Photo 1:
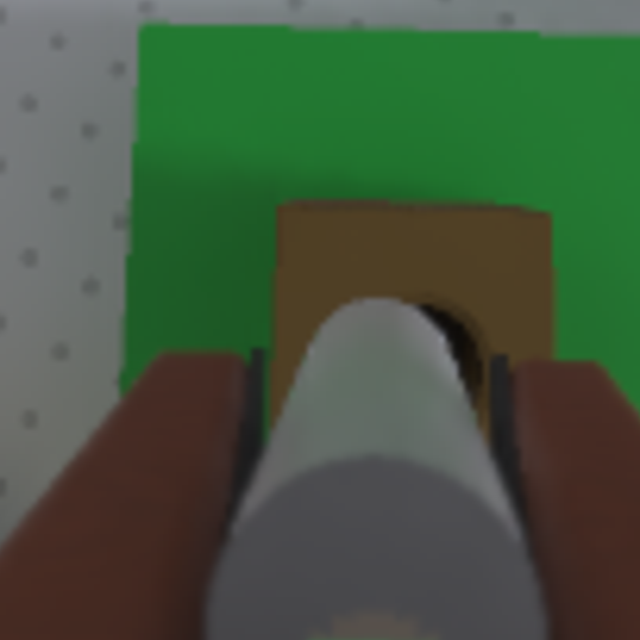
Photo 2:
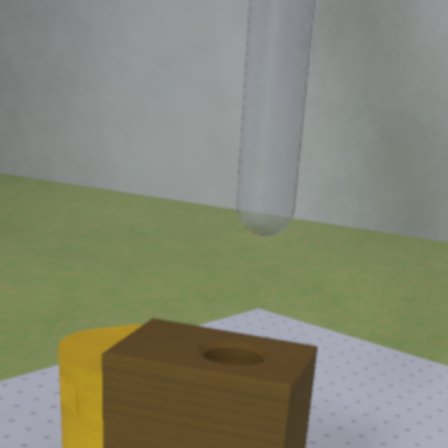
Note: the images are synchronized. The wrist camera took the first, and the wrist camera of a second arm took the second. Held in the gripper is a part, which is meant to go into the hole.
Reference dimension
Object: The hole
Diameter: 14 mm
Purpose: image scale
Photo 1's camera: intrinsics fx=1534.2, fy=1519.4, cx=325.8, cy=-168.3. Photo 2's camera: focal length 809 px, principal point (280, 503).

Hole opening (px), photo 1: (415, 373)
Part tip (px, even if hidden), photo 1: (378, 366)
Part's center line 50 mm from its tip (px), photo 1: (377, 475)
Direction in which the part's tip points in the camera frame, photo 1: [0.03, 0.22, 0.98]
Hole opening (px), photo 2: (233, 352)
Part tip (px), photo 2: (263, 234)
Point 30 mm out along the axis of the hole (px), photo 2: (243, 216)
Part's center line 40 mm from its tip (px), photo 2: (280, 21)
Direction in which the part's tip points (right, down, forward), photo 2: [-0.09, 0.87, 0.49]
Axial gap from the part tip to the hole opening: 26 mm
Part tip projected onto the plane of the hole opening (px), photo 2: (253, 350)
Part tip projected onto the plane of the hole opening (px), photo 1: (379, 336)

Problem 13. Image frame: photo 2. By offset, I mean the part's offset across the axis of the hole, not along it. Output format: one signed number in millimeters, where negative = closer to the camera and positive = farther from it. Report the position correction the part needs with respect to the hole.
-3

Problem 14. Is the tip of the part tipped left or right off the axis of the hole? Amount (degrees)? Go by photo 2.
0°
